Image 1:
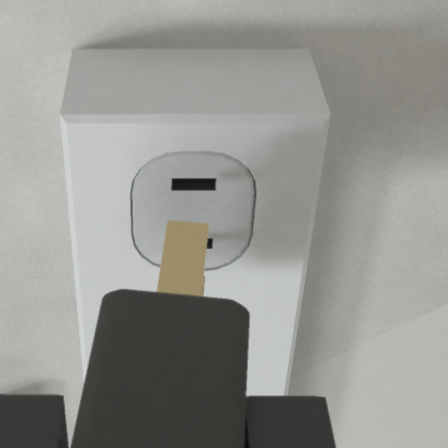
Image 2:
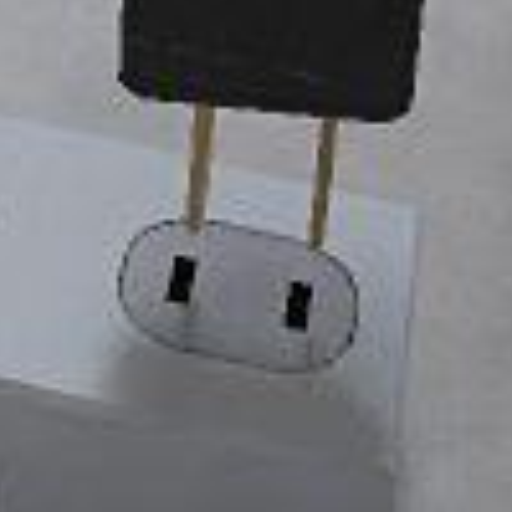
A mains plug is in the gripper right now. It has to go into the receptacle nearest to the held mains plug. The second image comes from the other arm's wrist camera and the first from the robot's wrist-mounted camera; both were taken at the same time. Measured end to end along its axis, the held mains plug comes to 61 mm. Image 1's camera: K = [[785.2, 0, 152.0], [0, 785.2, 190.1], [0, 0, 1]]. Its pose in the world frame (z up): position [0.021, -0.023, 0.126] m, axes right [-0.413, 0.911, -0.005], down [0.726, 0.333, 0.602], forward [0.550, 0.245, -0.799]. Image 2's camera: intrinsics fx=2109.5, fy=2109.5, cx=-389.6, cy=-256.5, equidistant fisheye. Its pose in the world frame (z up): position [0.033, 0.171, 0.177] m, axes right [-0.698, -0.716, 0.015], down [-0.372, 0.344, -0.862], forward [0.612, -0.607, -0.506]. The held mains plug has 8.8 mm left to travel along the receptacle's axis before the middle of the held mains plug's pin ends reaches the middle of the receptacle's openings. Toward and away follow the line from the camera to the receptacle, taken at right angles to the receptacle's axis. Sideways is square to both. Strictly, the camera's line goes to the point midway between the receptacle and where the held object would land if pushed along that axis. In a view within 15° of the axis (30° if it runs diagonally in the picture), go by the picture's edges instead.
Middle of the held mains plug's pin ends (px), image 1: [187, 250]
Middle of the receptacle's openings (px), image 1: [192, 214]
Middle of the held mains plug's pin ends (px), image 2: [257, 224]
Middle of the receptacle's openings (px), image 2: [240, 293]
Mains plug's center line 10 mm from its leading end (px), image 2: [264, 142]
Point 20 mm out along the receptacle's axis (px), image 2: [279, 150]
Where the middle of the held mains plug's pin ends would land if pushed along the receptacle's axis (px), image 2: [240, 285]
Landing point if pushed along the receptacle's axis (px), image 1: [185, 215]
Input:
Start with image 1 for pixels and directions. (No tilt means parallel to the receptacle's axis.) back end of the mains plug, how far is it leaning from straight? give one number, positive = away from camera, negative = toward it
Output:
+7.6°
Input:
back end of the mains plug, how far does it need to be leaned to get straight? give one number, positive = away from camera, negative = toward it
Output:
-7.6°
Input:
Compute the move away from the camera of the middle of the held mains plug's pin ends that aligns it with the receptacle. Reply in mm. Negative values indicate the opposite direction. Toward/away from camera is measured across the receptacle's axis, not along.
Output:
0
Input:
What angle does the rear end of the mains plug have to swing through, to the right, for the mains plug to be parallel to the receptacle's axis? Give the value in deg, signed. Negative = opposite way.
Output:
7.4
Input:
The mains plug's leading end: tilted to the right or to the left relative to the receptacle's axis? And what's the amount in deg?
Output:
Right, 7.4 degrees
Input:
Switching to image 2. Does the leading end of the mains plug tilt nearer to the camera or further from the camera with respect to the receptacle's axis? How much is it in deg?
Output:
Nearer, 6.5 degrees
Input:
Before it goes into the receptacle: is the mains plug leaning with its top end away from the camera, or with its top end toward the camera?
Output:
away
